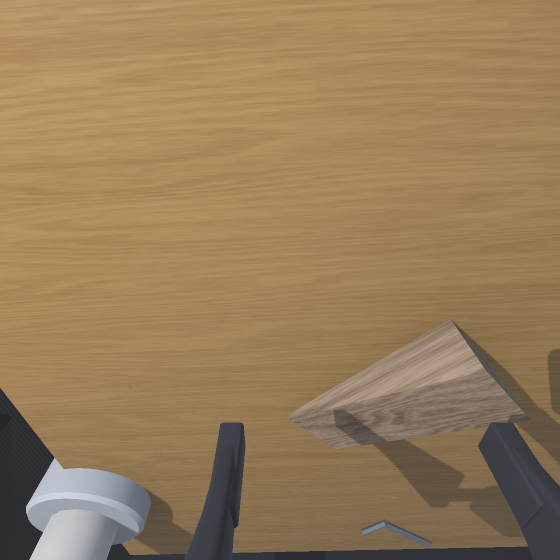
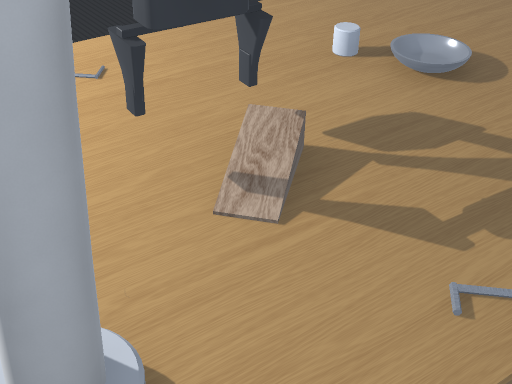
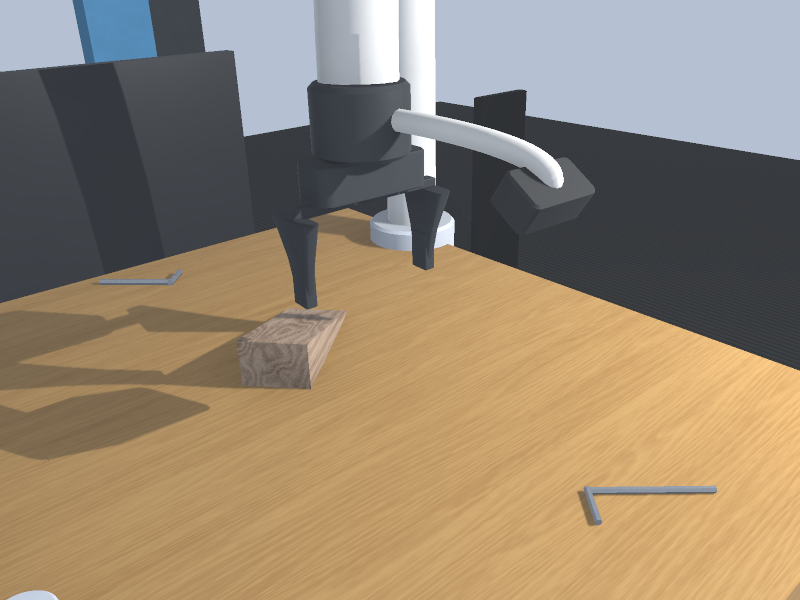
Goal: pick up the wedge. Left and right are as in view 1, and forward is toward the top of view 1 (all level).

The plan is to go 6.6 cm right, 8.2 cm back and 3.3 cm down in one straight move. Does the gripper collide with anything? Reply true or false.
false
